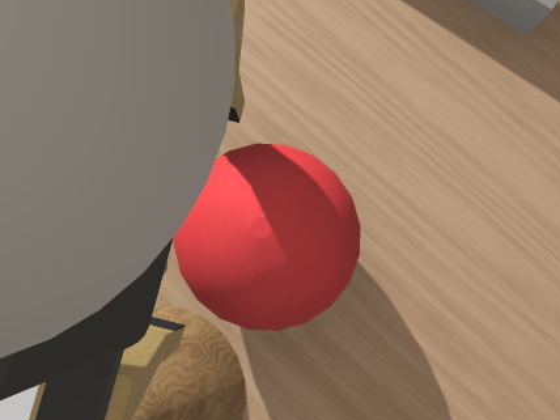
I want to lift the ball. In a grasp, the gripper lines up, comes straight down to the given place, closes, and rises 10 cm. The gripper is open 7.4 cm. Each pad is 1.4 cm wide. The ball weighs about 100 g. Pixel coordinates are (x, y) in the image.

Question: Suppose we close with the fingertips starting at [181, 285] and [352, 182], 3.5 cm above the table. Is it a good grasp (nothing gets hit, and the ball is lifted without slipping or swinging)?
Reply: Yes
